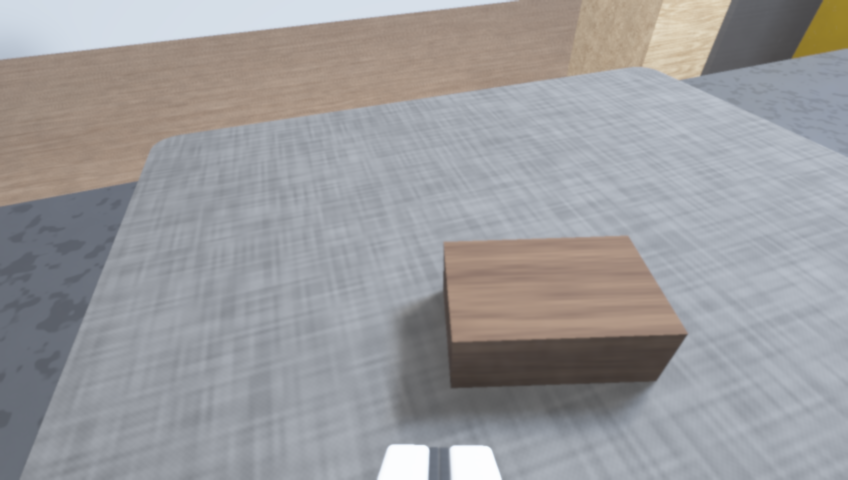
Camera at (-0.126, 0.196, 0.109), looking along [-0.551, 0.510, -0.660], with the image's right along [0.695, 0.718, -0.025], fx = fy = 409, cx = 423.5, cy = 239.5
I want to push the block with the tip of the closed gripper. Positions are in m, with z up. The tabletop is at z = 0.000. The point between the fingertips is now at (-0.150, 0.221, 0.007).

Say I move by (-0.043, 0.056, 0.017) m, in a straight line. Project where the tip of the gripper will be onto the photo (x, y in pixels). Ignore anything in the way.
(463, 224)

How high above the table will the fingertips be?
0.024 m

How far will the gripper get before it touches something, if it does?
About 0.022 m
